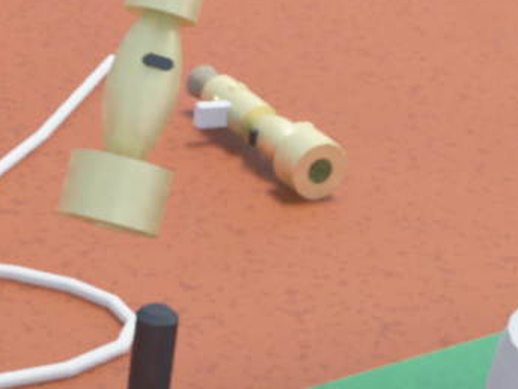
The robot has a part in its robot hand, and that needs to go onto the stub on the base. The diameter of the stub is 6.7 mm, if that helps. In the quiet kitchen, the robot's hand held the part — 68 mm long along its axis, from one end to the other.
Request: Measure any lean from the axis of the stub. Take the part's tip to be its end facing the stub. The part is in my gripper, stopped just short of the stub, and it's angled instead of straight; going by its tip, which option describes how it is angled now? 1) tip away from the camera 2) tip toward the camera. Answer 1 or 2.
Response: 2
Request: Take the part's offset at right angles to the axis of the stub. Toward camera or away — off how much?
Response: 8.7 mm away from the camera.
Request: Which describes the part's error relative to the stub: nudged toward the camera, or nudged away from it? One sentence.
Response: It's nudged away from the camera.
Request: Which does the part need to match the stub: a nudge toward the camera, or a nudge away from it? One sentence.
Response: It needs a nudge toward the camera.
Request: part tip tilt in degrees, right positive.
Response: -8
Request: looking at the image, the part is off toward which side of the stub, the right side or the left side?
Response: the left side
